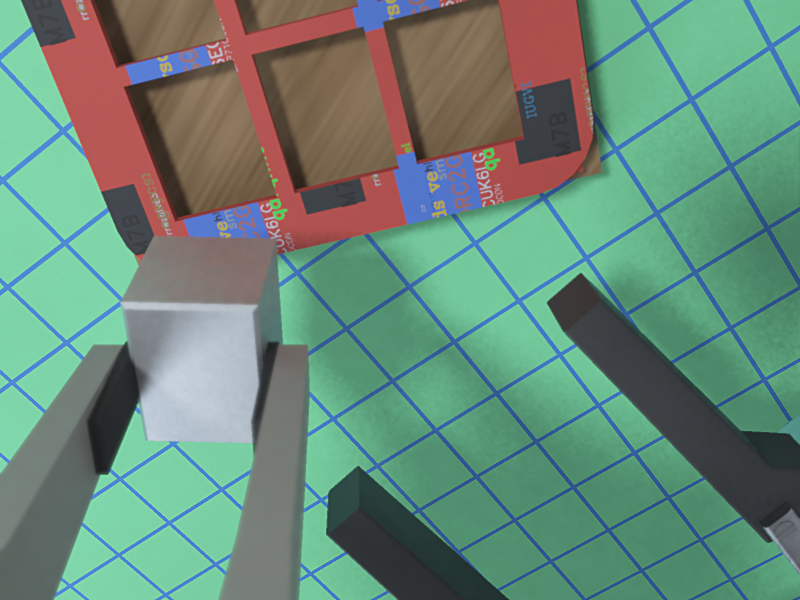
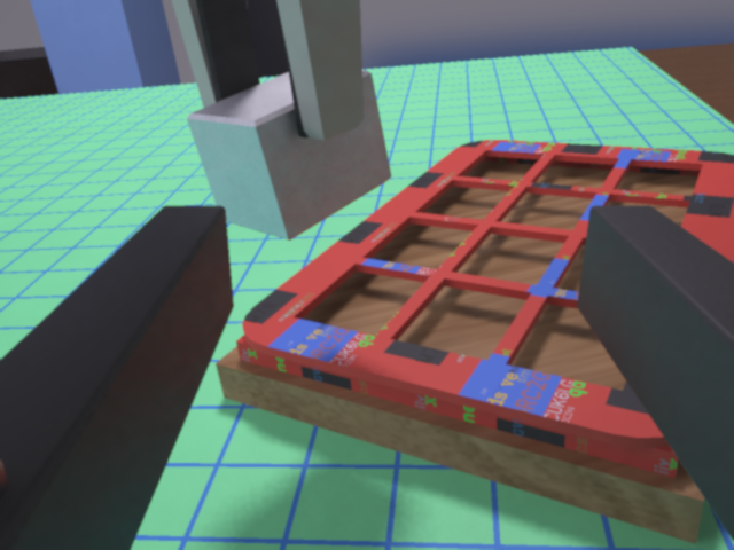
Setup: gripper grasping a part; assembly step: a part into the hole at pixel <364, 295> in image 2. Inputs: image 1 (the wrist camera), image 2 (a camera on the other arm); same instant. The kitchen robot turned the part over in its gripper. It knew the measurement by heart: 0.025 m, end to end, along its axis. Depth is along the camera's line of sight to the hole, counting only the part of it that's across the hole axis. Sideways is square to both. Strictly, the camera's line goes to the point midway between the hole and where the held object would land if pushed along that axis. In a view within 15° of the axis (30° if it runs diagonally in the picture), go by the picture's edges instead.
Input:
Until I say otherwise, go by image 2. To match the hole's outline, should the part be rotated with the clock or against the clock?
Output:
against
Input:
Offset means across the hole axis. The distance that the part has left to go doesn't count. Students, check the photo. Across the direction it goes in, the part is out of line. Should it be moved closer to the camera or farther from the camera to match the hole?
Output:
Farther
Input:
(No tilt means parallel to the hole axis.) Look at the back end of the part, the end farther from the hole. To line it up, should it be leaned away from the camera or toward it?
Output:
Away
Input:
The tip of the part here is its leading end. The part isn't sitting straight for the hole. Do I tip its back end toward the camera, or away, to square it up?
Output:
Away
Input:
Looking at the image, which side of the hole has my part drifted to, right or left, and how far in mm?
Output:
Left, 10.4 mm
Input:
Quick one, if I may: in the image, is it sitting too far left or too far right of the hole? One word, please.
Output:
left
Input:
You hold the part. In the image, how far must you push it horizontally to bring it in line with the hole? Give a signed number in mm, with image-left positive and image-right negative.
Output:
-10.4 mm
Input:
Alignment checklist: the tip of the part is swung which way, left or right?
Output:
right
